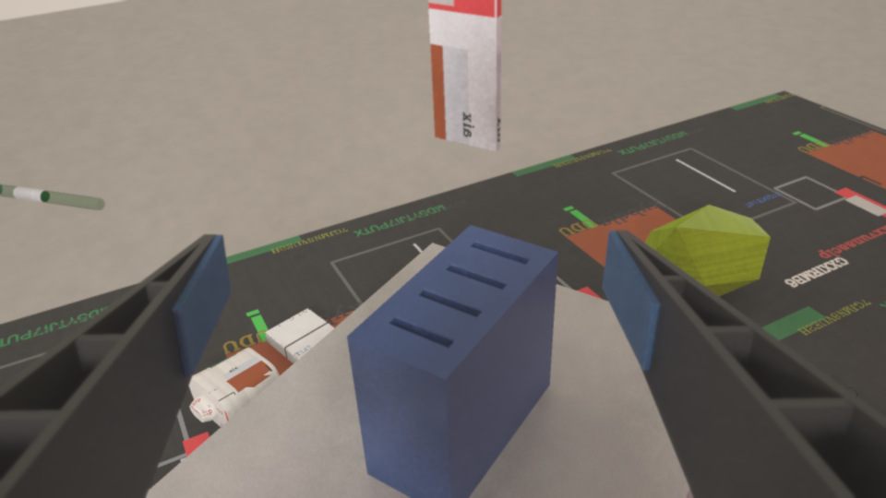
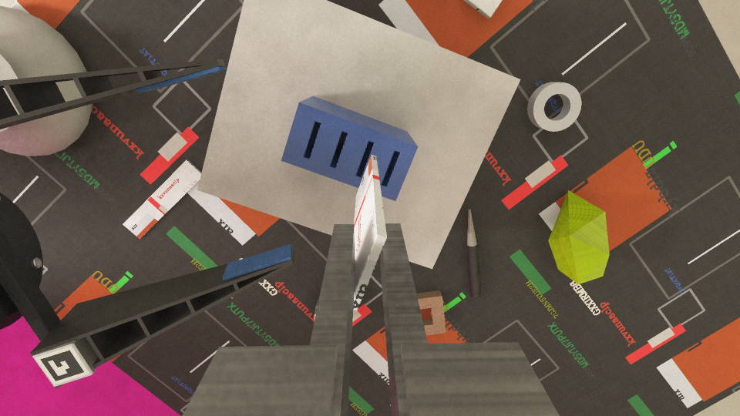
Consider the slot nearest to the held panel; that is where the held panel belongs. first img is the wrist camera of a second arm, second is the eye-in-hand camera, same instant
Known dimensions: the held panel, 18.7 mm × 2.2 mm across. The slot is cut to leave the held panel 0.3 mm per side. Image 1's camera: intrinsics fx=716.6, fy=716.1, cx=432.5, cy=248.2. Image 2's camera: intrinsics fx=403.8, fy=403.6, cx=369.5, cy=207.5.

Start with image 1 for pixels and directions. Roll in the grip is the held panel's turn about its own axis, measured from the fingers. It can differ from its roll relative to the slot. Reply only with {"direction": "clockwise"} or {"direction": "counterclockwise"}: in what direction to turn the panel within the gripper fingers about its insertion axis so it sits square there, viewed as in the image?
{"direction": "counterclockwise"}
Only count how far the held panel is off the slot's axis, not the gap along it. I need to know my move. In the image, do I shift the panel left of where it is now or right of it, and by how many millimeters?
Right of it, 1.8 mm
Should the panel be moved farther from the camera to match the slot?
No
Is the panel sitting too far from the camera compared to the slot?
Yes
